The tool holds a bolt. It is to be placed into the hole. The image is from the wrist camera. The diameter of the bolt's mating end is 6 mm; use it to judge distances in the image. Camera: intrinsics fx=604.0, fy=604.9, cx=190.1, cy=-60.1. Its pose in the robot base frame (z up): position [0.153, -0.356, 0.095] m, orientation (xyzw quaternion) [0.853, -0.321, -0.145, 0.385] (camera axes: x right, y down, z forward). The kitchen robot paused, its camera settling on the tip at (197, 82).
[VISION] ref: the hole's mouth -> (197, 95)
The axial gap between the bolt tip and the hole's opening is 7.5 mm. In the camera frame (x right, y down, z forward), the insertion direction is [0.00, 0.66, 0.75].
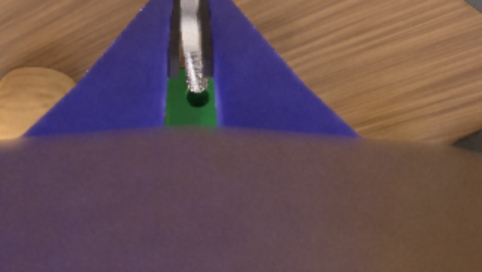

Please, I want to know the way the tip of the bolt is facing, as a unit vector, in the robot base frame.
[-0.62, -0.78, 0.00]
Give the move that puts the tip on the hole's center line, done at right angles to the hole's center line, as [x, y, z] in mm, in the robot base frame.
[0.0, 0.0, 0.0]
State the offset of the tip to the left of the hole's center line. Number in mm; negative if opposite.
0.0
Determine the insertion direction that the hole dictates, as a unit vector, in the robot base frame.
[-0.66, -0.75, 0.00]
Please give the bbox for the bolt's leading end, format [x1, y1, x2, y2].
[187, 73, 208, 92]
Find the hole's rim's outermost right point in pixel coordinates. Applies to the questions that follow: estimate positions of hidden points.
(208, 95)
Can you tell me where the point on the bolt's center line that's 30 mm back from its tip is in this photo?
(192, 20)
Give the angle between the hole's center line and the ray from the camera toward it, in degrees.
27°
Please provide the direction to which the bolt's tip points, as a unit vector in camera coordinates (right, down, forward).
[0.05, 0.66, 0.75]
